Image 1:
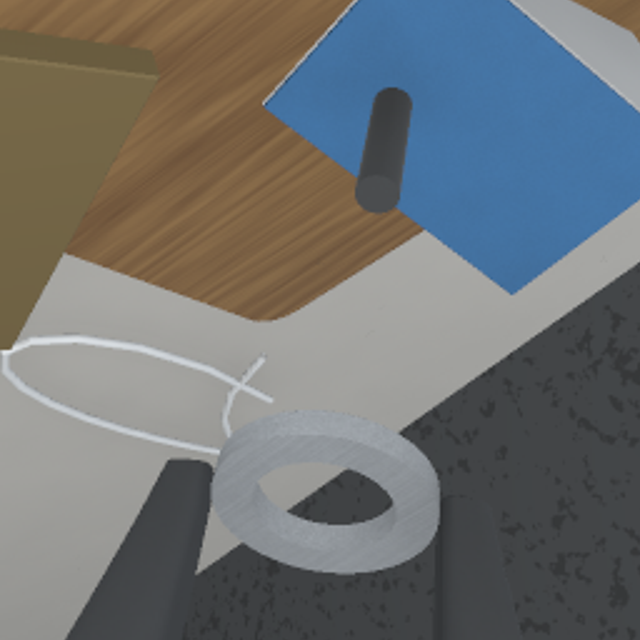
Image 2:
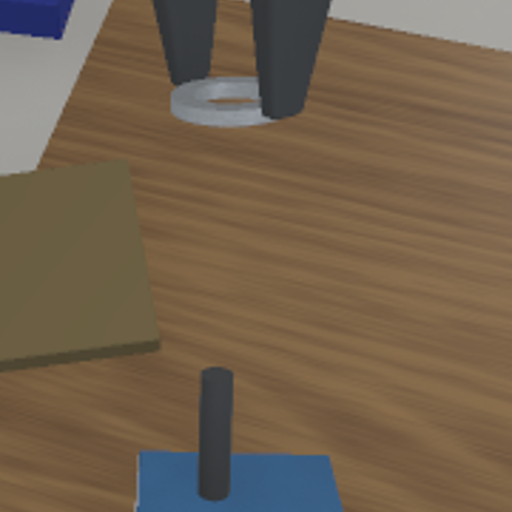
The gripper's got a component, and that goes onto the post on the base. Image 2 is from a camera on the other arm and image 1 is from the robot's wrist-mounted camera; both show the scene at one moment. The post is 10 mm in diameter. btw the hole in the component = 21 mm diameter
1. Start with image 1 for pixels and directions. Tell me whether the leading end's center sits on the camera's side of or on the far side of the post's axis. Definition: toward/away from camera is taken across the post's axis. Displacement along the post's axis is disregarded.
camera's side
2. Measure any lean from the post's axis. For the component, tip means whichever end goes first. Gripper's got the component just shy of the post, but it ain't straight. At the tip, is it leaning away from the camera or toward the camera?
Toward
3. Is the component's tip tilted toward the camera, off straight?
Yes.
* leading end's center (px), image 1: (326, 482)
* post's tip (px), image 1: (377, 194)
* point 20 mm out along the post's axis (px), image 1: (367, 249)
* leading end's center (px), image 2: (231, 108)
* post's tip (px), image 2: (217, 374)
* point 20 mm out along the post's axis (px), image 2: (219, 313)
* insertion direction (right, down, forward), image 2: [0.03, 0.92, 0.38]
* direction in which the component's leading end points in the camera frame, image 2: [0.06, 0.90, 0.43]
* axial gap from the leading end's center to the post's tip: 80.1 mm
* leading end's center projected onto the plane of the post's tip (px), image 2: (223, 372)
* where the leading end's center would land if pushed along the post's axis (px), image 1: (378, 186)
